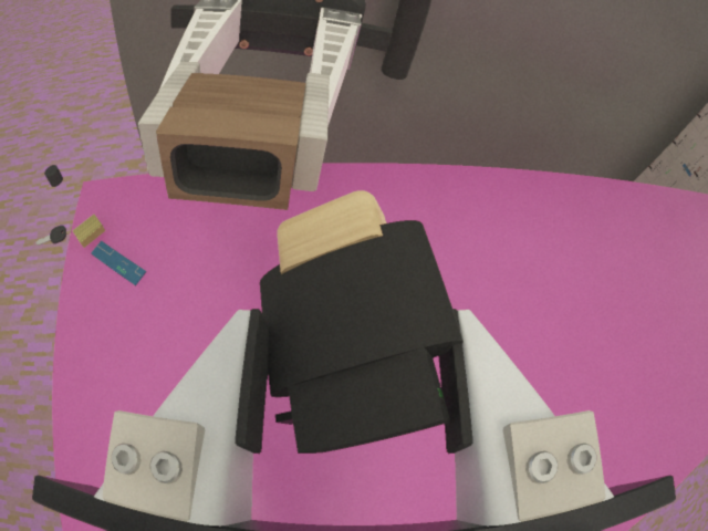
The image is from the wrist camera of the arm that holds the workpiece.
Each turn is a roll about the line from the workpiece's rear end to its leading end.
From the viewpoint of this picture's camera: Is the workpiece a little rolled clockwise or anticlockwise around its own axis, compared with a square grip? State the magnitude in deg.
21 deg anticlockwise
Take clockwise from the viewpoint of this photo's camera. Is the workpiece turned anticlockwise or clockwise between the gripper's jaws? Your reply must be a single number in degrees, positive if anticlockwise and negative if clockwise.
21
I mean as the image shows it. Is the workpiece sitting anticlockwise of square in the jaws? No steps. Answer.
yes
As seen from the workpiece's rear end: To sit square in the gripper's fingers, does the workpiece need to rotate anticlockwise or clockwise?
clockwise
